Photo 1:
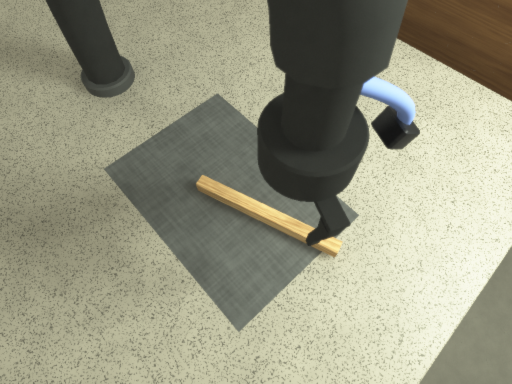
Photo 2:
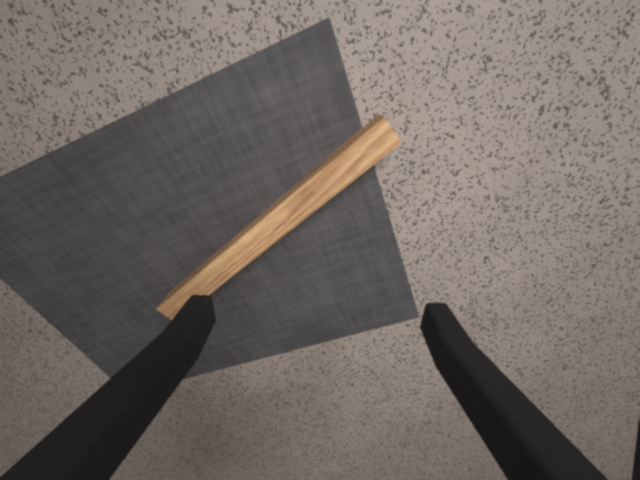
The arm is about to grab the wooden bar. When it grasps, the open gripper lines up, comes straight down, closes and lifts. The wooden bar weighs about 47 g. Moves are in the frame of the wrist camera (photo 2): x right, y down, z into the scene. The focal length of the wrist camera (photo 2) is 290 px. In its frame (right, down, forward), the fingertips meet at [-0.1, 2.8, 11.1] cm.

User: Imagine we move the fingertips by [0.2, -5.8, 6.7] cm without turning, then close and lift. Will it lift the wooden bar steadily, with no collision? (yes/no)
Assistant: no

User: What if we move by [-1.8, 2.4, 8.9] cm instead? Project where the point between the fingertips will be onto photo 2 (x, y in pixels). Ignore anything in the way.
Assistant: [293, 315]

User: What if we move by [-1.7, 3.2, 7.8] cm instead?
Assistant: [292, 331]
